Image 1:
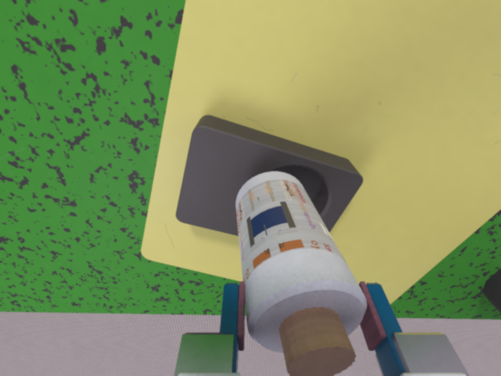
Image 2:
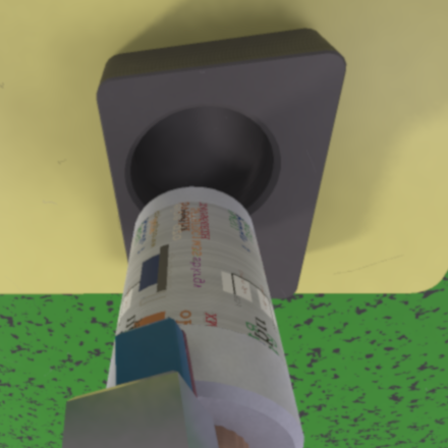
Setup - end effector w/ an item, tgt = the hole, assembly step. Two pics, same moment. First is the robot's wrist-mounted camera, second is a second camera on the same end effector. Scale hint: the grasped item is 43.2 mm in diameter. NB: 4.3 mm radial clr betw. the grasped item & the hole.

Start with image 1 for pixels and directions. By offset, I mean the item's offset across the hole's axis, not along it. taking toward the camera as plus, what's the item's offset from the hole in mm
+12.4 mm
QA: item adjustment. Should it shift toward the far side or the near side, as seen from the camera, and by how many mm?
Far side, 12.4 mm
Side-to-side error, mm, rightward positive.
-13.0 mm
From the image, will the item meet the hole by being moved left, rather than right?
No
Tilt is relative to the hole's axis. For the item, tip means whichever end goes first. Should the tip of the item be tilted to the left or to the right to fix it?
The tip should be tilted to the right.
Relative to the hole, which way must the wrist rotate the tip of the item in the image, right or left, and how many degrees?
Right, 6 degrees
